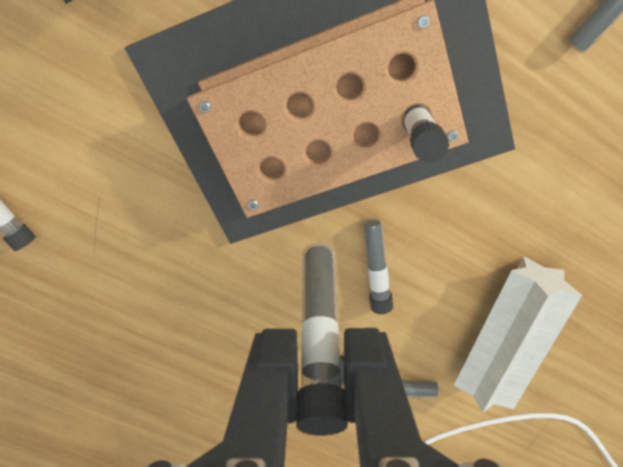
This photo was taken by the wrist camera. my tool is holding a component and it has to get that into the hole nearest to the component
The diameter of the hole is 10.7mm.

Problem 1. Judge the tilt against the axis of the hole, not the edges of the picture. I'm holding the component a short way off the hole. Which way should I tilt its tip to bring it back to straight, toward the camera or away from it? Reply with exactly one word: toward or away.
away

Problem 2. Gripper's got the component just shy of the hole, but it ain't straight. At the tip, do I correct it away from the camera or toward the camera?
Away

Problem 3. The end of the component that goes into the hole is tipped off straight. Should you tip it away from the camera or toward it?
away

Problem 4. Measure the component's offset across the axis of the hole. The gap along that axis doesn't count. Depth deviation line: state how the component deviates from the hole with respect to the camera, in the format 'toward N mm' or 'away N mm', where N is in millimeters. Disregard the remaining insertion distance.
away 6 mm
